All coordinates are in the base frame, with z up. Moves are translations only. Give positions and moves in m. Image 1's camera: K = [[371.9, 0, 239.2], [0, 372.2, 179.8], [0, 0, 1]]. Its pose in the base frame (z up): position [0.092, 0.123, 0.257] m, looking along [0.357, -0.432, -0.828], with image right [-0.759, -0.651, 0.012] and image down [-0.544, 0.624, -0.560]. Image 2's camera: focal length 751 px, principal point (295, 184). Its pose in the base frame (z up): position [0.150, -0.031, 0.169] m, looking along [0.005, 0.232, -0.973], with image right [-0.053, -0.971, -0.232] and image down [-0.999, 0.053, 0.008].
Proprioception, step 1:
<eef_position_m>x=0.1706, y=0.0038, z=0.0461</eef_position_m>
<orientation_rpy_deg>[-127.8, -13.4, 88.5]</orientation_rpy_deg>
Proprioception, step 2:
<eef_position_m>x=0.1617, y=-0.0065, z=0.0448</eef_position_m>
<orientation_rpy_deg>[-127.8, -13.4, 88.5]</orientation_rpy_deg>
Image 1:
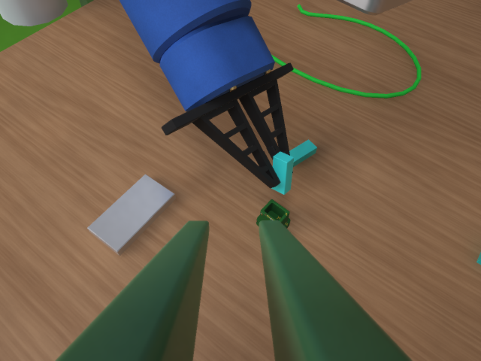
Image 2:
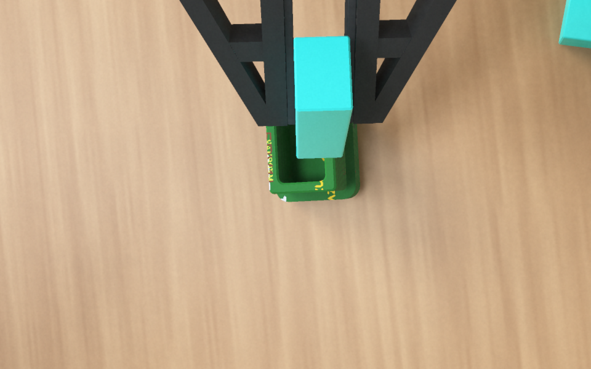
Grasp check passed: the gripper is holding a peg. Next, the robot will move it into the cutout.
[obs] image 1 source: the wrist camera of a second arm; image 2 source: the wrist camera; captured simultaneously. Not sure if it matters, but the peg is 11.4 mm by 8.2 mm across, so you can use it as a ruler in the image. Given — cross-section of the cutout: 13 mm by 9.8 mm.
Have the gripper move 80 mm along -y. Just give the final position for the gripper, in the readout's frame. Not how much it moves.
x=0.1617, y=-0.0865, z=0.0448
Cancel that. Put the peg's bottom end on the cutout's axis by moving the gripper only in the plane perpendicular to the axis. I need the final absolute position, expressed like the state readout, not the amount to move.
x=0.1587, y=0.0013, z=0.0448
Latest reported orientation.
[-127.8, -13.4, 88.5]
